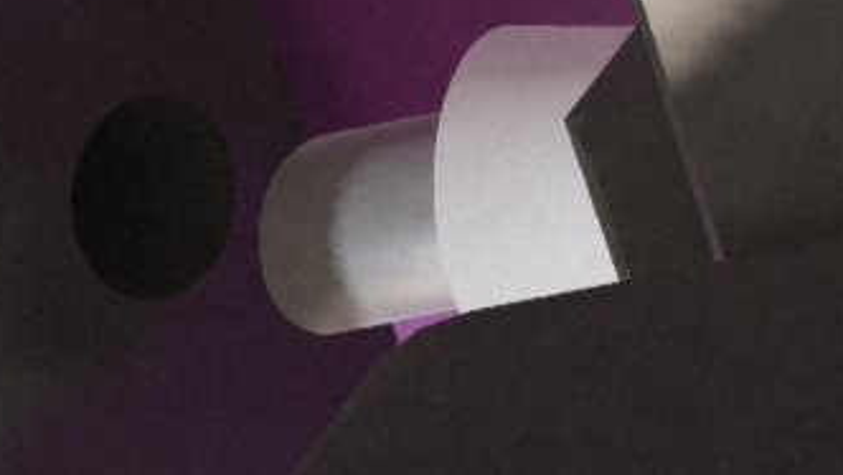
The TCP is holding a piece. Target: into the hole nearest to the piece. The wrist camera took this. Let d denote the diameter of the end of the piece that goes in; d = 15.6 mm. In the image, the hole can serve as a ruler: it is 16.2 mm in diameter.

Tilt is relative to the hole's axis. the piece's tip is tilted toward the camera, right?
yes
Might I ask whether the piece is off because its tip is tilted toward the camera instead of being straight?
Yes
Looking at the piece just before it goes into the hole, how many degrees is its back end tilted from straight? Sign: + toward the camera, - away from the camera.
-2.1°
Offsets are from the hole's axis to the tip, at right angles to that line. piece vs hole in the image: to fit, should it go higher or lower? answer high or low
high
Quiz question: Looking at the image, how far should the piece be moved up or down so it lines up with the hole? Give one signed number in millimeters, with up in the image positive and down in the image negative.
+5.8 mm
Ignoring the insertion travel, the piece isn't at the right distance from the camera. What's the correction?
Bring it closer to the camera.
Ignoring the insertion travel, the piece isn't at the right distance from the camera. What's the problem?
It's too far from the camera.
